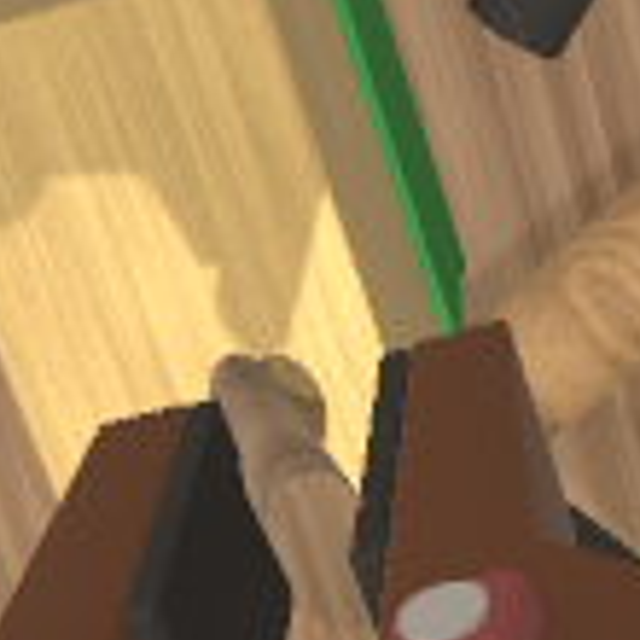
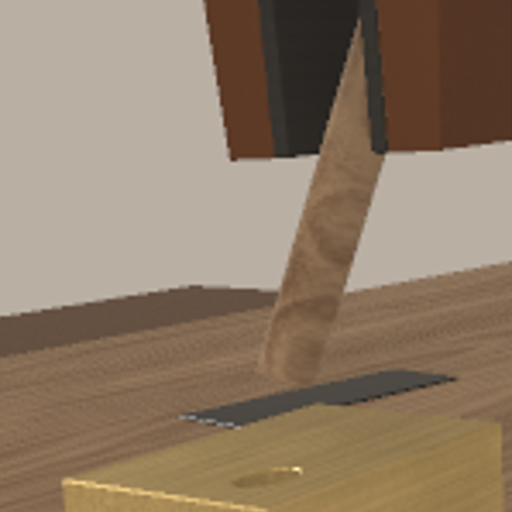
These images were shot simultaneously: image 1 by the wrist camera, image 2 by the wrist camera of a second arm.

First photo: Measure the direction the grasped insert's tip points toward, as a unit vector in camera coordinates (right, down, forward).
[-0.21, -0.05, 0.98]

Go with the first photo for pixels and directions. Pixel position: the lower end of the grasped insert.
[247, 410]

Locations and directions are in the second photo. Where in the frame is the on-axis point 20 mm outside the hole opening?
[254, 309]

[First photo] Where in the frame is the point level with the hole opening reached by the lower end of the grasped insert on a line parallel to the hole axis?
[262, 352]

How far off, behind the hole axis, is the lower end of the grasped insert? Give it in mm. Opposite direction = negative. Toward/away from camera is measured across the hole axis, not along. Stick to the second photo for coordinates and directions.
+5

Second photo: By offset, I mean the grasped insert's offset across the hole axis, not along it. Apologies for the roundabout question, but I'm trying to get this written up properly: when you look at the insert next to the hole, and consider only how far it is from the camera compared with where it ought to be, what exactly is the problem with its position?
It's too far from the camera

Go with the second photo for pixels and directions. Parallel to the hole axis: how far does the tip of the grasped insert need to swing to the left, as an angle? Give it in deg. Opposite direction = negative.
-20

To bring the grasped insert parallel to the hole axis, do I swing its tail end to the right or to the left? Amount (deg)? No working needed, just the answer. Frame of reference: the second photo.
20 deg left

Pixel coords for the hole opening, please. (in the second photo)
[266, 477]

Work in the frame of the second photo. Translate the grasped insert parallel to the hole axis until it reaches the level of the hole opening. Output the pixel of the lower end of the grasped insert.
[292, 466]

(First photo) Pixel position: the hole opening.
[287, 408]

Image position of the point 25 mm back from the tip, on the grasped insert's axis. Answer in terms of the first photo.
[282, 468]

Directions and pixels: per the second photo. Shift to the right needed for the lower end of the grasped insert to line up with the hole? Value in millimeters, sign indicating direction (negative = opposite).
-3

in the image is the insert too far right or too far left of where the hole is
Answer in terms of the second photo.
too far right

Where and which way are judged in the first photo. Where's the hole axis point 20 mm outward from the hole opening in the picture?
[264, 520]

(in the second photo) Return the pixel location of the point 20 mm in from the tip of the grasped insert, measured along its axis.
[334, 215]

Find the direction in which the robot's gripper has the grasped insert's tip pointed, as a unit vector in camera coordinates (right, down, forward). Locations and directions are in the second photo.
[-0.31, 0.91, 0.27]

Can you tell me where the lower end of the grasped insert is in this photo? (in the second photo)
[286, 376]

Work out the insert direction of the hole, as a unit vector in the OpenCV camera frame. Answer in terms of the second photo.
[0.03, 0.95, 0.31]

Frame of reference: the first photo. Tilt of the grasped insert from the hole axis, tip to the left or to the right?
left

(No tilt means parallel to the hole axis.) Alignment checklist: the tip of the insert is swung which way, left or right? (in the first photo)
left
